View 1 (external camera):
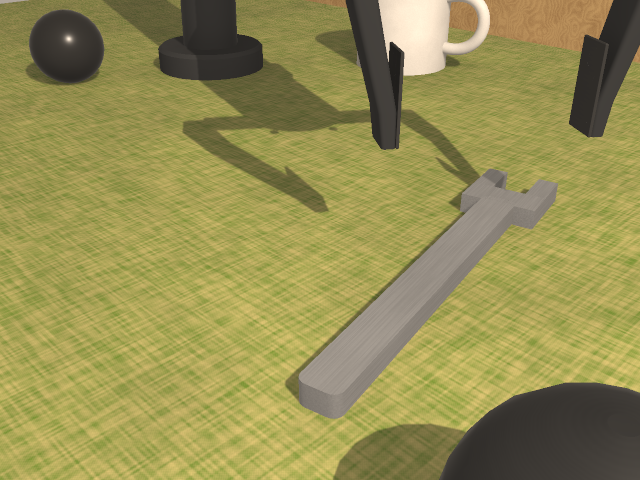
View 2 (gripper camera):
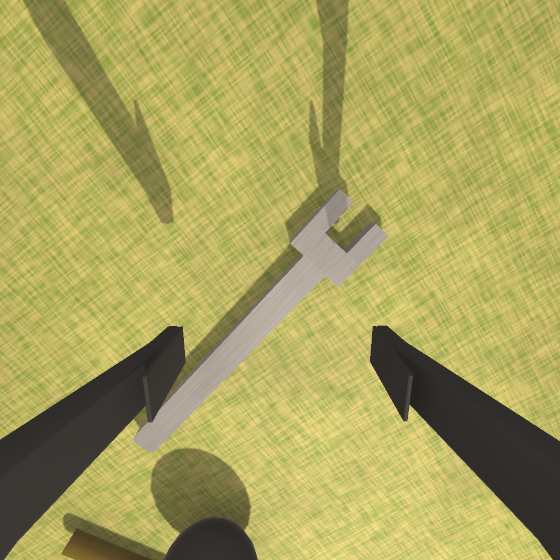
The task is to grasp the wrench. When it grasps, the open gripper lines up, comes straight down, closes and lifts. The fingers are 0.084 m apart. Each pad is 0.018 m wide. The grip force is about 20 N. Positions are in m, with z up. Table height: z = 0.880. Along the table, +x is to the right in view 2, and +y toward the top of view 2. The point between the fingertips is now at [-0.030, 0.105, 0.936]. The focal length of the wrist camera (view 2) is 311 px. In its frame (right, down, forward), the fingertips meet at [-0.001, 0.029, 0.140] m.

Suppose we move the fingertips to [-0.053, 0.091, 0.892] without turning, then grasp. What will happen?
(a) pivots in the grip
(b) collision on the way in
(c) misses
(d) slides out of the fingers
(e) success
c

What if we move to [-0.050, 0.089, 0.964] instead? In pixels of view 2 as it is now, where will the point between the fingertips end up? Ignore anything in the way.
[224, 417]

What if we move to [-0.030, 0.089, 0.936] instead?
[278, 375]

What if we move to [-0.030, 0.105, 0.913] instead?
[277, 324]

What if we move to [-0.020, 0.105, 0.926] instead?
[299, 334]

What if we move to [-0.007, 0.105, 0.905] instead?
[319, 318]

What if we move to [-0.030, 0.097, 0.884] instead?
[277, 317]

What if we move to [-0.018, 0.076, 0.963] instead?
[309, 443]

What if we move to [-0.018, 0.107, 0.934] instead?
[303, 338]
